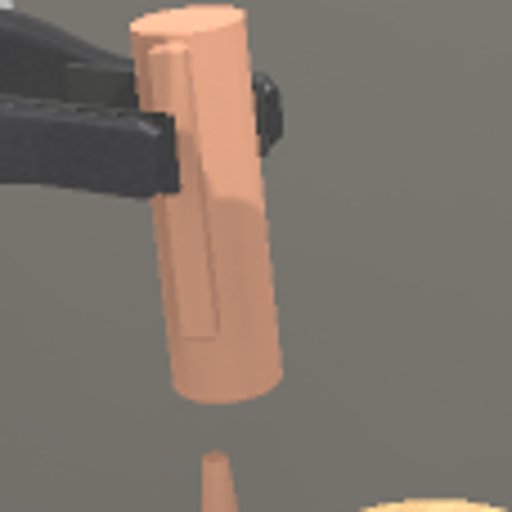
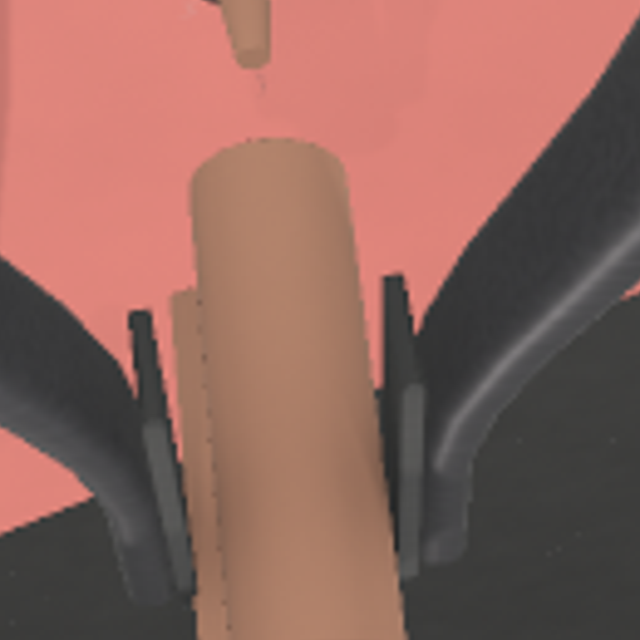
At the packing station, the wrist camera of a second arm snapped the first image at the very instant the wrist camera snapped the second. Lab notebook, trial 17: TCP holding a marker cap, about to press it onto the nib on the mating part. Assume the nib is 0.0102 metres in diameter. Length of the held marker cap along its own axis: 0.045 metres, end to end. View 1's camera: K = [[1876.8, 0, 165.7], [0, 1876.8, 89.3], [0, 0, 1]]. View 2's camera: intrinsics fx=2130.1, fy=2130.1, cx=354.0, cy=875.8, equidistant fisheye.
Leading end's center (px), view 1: (228, 381)
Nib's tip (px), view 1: (215, 456)
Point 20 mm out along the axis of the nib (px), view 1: (202, 304)
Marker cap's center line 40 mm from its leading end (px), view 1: (192, 65)
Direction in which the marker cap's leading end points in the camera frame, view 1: [0.11, 0.96, 0.25]
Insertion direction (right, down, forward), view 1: [0.08, 0.97, 0.22]
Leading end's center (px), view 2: (267, 181)
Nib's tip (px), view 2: (253, 58)
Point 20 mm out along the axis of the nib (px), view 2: (285, 249)
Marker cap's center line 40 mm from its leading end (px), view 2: (314, 613)
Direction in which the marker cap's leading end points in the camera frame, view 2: [-0.11, -0.96, 0.27]
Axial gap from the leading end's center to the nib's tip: 10.8 mm
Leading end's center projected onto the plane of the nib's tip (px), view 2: (251, 82)
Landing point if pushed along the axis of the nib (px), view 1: (234, 463)

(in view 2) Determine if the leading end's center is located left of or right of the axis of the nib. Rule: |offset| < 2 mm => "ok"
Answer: ok

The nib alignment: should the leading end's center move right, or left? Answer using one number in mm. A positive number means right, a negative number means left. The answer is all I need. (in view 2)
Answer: 0.6

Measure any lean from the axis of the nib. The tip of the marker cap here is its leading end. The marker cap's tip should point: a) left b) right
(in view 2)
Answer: a

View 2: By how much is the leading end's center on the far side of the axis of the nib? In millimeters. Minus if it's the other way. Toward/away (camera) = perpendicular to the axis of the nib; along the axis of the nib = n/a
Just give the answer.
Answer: 3.3

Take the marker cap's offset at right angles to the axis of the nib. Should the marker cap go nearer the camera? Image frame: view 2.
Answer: Yes

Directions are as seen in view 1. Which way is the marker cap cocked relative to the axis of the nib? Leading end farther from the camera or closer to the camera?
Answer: Farther

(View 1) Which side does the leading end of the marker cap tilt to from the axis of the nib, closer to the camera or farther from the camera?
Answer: Farther

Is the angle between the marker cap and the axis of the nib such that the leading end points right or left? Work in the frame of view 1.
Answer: Right
